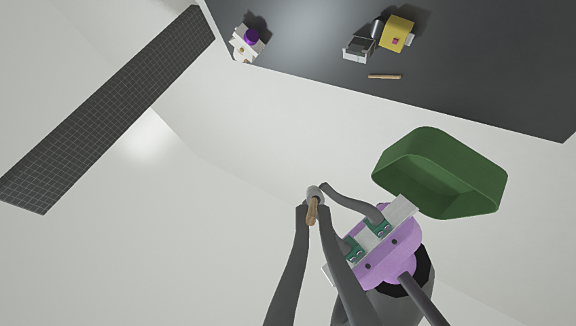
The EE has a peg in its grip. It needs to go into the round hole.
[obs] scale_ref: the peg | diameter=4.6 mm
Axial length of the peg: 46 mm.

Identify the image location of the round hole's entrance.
[315, 200]

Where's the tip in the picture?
[313, 201]

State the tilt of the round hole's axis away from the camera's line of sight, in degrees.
12°

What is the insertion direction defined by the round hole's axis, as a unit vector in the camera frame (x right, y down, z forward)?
[0.04, -0.07, 1.00]

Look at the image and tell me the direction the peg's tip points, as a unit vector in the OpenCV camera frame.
[0.13, -0.06, 0.99]

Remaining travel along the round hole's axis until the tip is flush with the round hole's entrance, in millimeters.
Hard to tell when looking along the axis: roughly 0 to 16 mm. A look from the side would help.

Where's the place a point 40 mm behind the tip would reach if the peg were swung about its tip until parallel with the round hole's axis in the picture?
[318, 218]

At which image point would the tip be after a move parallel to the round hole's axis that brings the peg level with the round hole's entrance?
[313, 198]

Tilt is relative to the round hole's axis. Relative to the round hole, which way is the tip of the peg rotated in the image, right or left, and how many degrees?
Right, 5 degrees

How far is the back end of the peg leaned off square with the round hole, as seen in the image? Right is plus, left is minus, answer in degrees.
-5°

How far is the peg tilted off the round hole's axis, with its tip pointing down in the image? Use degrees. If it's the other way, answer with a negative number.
0

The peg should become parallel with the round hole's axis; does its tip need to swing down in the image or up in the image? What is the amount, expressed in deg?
0°

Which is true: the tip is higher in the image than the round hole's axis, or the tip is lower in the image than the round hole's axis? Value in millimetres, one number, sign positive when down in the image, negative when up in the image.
-0.9

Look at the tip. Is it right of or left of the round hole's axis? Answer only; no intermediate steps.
Left

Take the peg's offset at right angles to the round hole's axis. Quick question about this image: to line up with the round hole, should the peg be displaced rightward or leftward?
It should be displaced rightward.
